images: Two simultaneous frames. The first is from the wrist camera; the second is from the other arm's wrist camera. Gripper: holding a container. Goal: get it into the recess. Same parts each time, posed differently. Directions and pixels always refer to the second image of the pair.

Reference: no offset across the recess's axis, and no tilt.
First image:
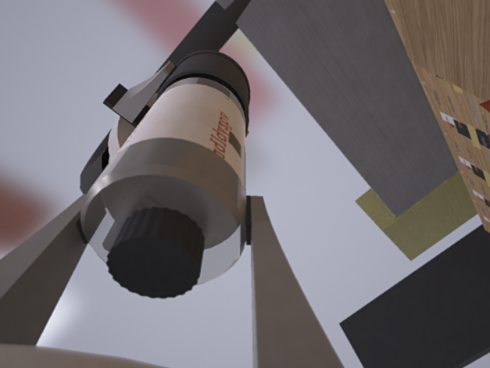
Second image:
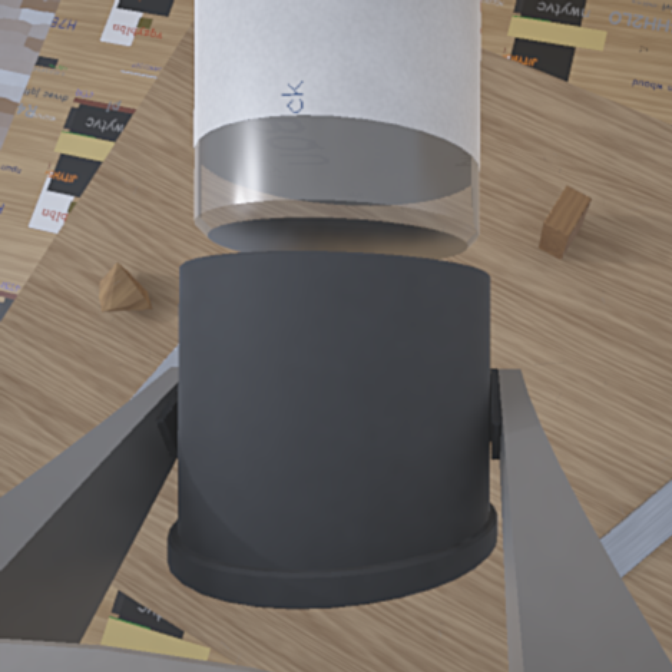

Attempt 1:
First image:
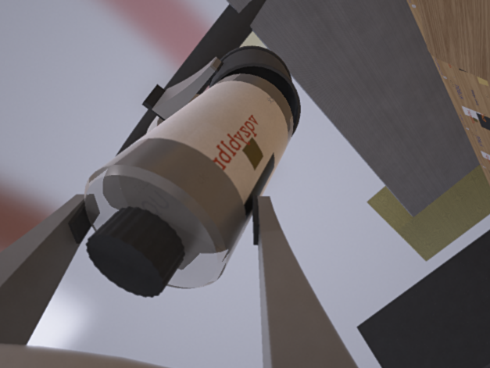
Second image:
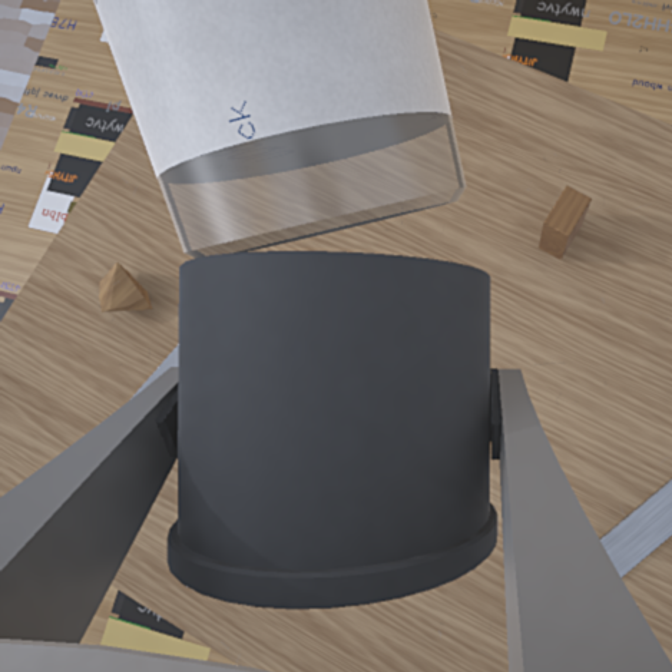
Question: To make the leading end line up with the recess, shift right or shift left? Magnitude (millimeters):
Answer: right, 1.8 mm
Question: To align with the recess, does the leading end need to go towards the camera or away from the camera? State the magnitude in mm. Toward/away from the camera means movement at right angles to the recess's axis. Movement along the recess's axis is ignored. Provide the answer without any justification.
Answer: away, 1.7 mm
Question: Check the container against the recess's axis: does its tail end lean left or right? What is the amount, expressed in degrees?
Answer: left, 16°
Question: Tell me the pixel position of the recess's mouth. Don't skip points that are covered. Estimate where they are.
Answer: (343, 275)
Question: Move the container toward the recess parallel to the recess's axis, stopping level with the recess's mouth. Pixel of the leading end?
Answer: (334, 274)

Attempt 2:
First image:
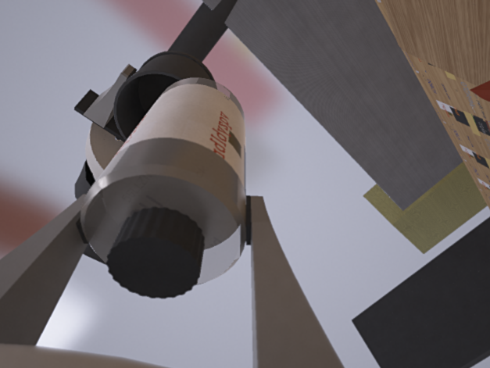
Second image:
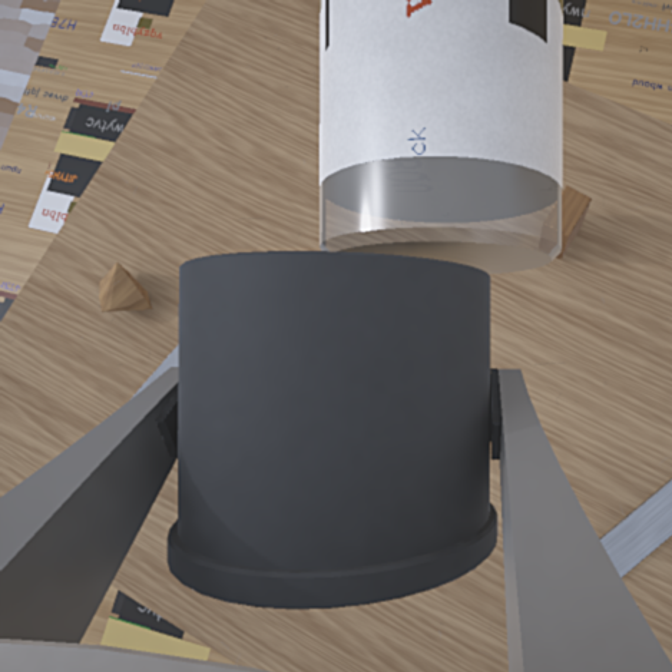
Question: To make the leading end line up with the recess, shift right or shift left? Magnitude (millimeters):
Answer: left, 19.4 mm
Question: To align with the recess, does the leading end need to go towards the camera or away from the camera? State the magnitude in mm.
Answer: towards, 12.5 mm
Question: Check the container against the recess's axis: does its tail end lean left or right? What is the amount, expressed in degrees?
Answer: 0°
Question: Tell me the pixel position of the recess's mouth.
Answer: (343, 275)
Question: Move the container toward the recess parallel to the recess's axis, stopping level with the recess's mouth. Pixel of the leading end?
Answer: (441, 284)

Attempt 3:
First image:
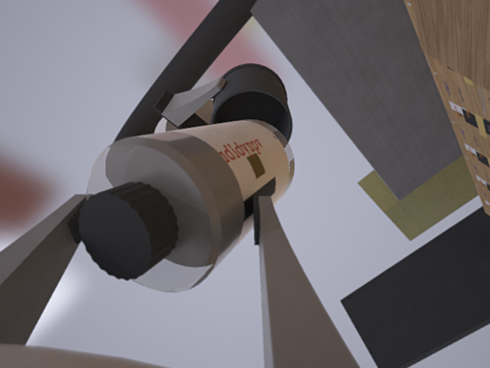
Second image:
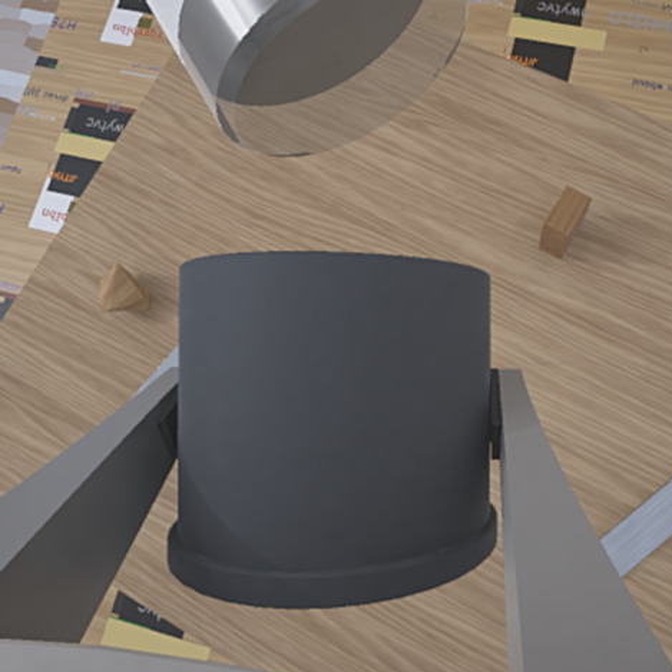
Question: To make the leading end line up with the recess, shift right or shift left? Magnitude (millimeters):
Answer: left, 2.0 mm
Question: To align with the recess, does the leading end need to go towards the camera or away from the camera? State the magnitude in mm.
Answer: away, 3.2 mm
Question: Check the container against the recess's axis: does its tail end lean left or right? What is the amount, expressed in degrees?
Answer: left, 30°
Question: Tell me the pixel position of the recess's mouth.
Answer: (343, 275)
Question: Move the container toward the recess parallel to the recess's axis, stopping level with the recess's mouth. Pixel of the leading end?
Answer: (354, 273)

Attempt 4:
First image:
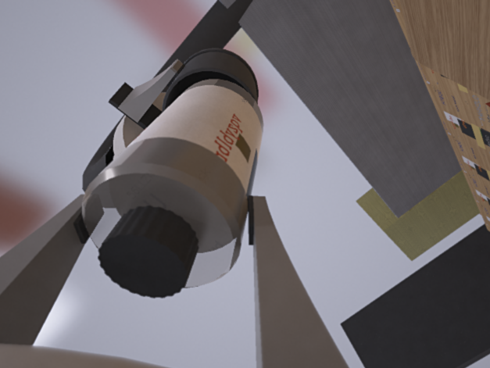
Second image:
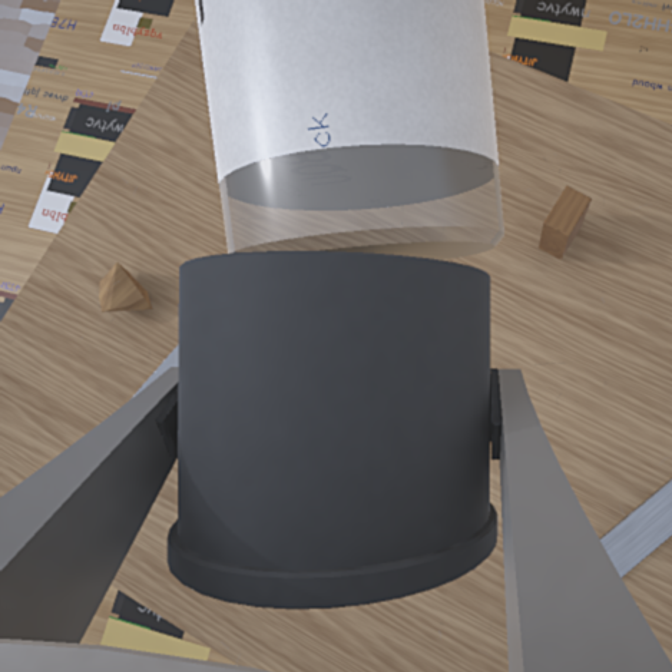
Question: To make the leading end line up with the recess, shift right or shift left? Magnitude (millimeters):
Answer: left, 5.4 mm
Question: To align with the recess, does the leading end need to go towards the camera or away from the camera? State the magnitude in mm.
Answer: towards, 0.6 mm
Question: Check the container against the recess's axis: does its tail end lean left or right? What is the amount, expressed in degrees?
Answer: left, 7°
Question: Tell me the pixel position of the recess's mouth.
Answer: (343, 275)
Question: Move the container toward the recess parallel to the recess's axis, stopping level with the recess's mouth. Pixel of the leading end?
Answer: (372, 276)
